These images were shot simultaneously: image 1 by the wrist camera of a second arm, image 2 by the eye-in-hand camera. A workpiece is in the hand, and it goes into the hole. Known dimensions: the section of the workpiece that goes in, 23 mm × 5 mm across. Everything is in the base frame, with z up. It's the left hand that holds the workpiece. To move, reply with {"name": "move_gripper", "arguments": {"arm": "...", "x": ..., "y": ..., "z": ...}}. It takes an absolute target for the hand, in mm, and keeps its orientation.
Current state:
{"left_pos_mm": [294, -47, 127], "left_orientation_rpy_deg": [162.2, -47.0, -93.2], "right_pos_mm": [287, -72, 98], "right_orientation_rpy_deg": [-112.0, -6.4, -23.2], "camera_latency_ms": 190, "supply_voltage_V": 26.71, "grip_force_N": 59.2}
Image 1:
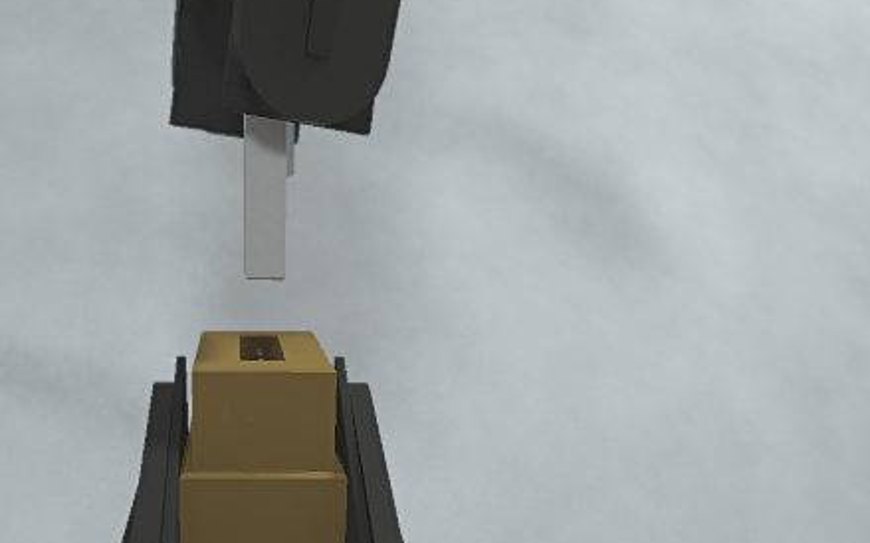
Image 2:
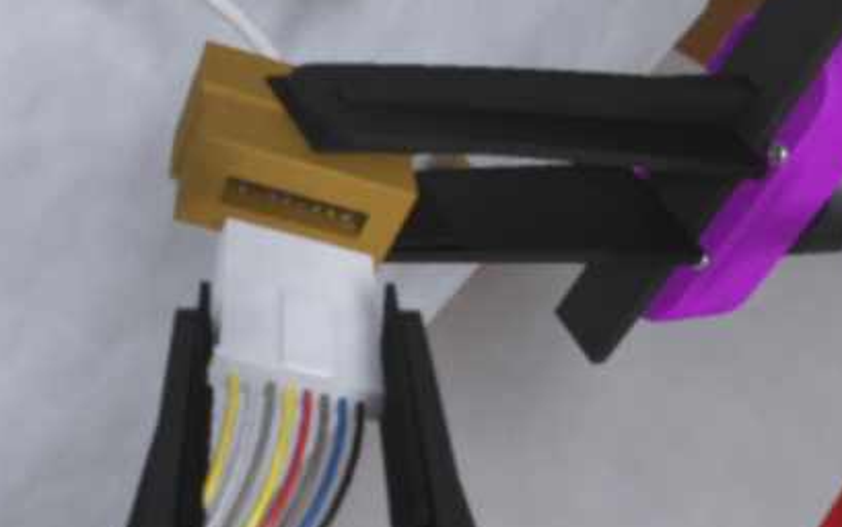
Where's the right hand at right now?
[287, -72, 98]
